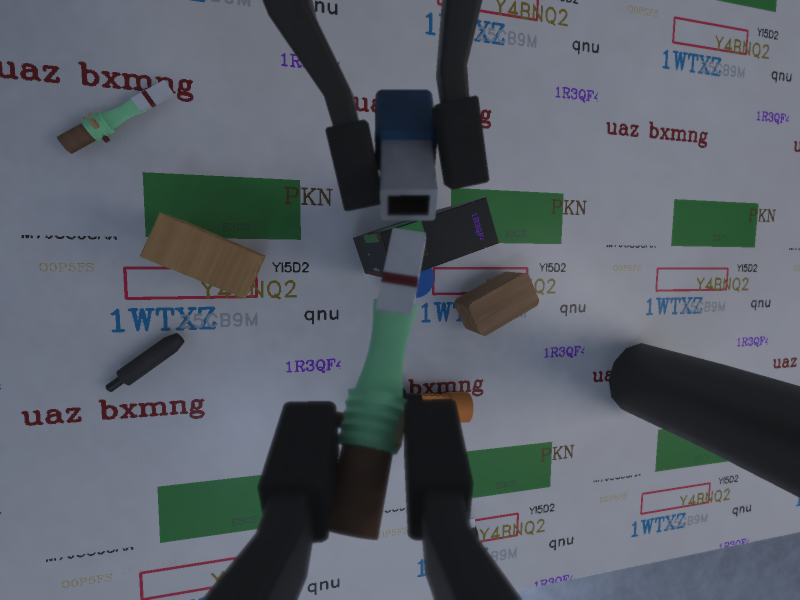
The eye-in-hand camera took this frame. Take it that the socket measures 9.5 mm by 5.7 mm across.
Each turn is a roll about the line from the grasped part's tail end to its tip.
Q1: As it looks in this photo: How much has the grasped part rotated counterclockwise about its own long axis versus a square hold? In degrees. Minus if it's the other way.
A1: 1
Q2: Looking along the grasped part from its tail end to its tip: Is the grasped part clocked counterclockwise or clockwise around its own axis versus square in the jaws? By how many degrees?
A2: 1° counterclockwise
